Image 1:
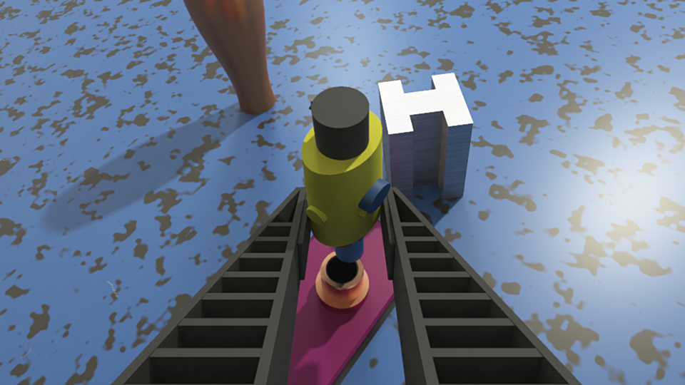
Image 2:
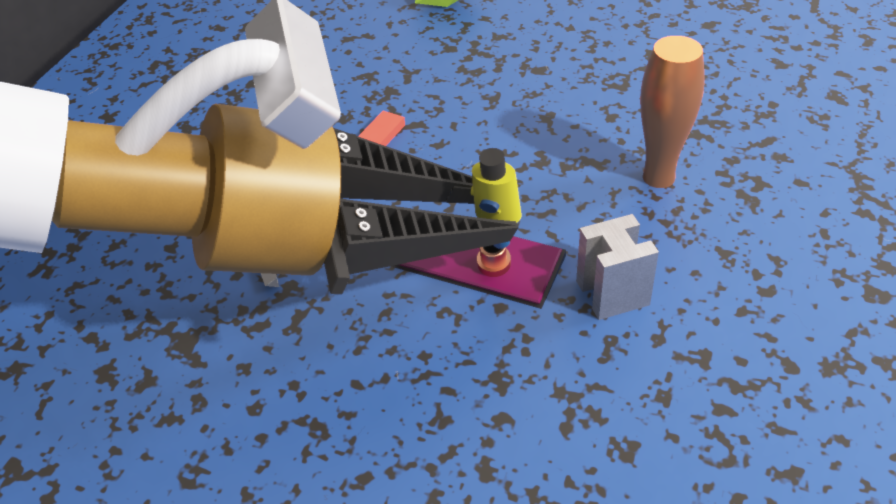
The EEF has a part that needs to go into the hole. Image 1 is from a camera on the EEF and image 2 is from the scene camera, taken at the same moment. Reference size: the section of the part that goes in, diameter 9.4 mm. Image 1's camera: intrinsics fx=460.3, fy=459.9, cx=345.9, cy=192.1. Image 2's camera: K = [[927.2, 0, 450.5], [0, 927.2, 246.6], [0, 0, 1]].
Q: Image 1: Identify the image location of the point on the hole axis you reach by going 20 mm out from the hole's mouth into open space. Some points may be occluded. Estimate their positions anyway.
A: (341, 237)

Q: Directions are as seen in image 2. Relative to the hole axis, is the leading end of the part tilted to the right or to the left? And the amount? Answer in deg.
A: 1 degree right

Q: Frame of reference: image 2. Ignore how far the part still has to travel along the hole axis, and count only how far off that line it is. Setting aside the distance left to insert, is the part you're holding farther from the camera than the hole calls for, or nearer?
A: Nearer

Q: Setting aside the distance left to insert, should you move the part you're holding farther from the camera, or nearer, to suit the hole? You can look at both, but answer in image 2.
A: Farther

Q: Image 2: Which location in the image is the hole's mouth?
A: (492, 245)

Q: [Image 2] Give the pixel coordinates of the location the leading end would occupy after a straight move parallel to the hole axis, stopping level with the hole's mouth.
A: (501, 246)

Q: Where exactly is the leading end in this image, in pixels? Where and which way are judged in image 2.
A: (501, 242)

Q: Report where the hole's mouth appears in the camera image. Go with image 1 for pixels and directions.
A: (342, 268)

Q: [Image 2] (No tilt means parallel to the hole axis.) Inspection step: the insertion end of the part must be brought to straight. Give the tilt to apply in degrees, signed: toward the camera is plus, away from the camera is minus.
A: -2°

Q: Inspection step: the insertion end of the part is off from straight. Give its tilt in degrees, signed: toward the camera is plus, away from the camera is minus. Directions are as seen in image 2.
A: 2°

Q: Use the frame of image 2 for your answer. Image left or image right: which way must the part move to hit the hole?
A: Image left

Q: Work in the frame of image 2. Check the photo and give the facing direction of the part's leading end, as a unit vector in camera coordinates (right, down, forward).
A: [0.11, 0.63, 0.77]

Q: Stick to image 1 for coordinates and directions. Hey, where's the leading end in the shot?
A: (349, 250)

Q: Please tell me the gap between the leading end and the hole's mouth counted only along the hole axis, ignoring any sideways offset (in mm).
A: 4.1

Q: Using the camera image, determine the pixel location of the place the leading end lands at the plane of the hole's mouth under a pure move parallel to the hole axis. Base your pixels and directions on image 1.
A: (349, 256)

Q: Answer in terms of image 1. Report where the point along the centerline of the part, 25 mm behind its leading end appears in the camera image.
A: (346, 207)

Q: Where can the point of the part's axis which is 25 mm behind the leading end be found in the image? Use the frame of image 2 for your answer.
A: (497, 210)

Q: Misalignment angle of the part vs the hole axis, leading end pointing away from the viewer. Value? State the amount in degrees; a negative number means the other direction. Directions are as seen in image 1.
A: 1

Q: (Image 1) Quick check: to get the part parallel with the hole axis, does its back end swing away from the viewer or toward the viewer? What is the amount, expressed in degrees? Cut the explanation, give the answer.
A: 1 degree away
